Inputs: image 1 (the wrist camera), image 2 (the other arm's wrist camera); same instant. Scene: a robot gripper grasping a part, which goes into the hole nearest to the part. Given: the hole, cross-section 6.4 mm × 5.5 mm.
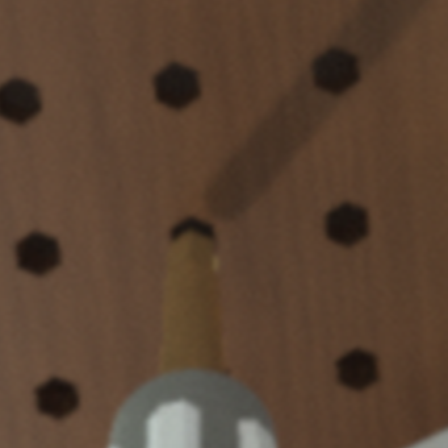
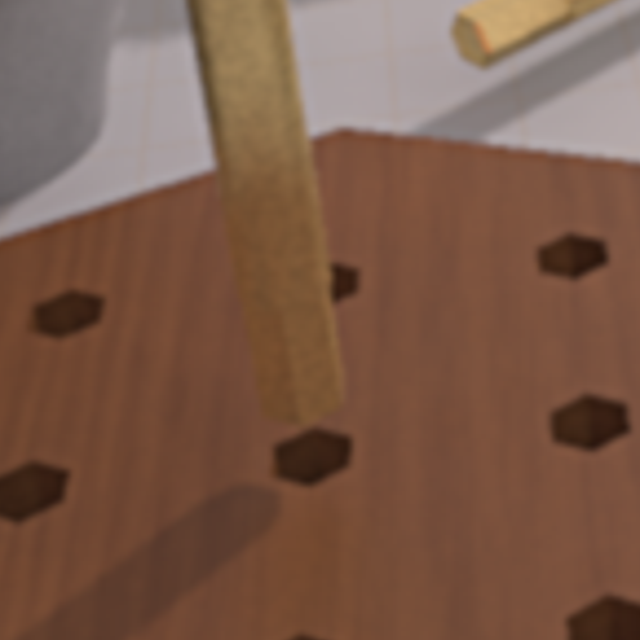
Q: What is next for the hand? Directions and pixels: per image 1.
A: It's lined up and straight, so guide it straight in.
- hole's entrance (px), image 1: (192, 239)
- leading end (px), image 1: (192, 253)
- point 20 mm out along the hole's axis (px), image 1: (193, 303)
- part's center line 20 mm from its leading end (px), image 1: (192, 321)
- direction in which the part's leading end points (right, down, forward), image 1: [-0.02, -0.22, 0.98]
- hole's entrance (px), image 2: (311, 456)
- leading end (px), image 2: (303, 402)
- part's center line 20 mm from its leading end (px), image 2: (262, 158)
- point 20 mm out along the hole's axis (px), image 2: (271, 219)
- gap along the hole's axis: 4.8 mm
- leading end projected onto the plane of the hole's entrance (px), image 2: (312, 456)
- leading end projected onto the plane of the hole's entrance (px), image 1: (192, 239)

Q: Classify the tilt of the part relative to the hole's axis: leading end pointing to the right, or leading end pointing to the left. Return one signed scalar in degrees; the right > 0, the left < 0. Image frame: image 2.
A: -0.1
